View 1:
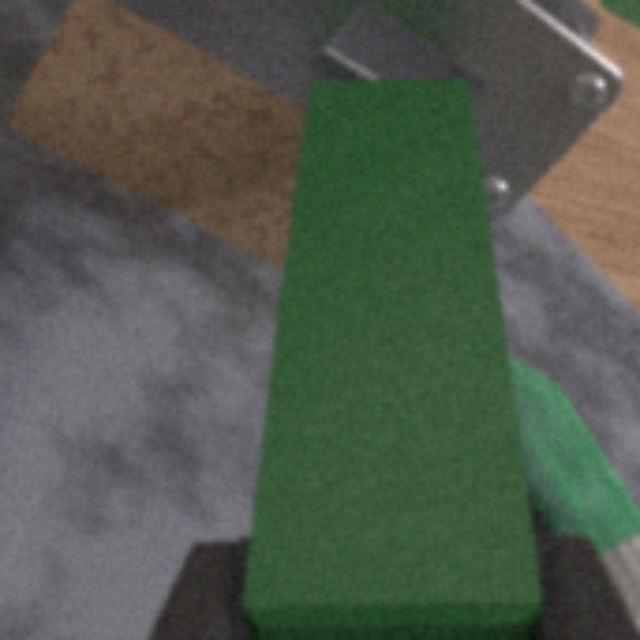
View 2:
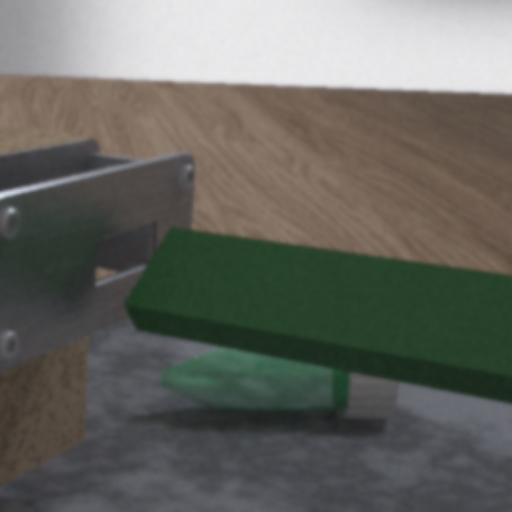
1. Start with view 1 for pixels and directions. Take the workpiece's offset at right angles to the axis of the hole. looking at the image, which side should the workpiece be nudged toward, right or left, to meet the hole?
right
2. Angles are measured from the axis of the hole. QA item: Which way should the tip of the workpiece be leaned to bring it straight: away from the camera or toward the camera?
The tip should be leaned 2° toward the camera.
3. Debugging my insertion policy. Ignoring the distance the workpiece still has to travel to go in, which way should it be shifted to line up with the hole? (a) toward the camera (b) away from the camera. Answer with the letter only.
a
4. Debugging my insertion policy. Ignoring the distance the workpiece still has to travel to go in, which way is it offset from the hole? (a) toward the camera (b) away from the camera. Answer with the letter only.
b
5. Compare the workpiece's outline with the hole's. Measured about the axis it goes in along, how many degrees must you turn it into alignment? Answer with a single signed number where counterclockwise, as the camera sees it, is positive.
-36 degrees
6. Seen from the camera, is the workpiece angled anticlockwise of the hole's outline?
Yes
